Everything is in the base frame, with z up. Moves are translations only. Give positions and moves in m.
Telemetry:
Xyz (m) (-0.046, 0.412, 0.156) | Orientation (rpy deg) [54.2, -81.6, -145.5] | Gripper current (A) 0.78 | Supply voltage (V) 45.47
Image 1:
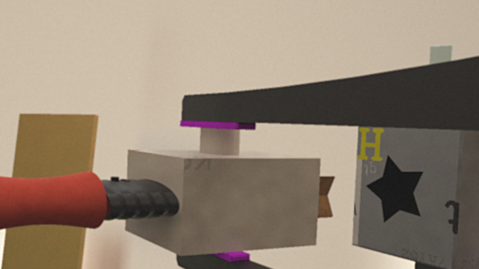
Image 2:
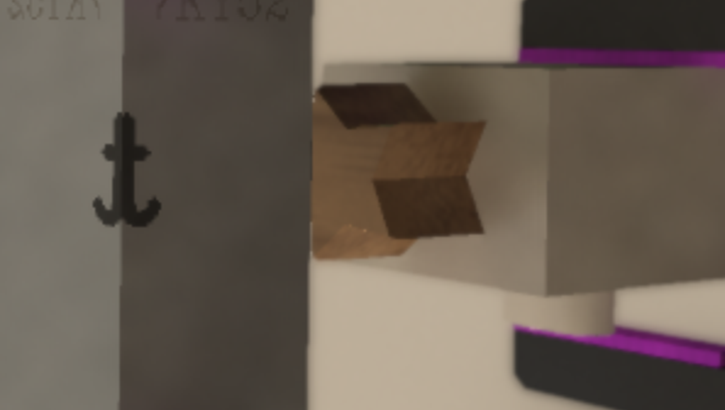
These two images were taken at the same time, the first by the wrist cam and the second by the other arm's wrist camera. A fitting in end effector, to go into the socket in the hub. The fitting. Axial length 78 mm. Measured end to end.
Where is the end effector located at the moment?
(-0.046, 0.412, 0.156)
